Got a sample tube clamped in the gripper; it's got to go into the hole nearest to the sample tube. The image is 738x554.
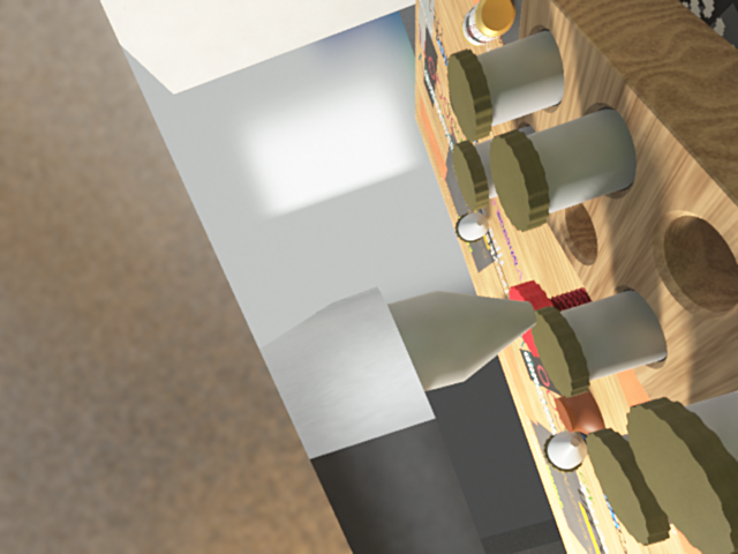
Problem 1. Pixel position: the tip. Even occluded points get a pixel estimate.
[531, 312]

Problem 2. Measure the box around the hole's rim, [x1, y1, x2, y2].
[656, 217, 734, 314]

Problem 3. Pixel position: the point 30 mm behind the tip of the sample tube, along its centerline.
[425, 341]

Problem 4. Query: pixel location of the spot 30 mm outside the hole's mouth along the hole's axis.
[579, 301]

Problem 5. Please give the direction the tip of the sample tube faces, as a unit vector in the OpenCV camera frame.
[0.96, -0.27, -0.06]

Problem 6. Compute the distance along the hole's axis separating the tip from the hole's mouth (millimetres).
42.9 mm

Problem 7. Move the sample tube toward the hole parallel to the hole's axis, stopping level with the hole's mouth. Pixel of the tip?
[688, 263]

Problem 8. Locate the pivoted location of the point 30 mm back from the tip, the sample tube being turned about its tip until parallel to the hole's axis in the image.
[426, 345]

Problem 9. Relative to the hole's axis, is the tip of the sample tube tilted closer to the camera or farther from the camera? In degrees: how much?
Farther, 1 degree

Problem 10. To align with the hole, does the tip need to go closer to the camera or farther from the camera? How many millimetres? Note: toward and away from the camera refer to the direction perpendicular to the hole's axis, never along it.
Closer, 0.7 mm

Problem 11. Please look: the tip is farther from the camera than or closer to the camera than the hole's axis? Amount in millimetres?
Farther, 0.7 mm
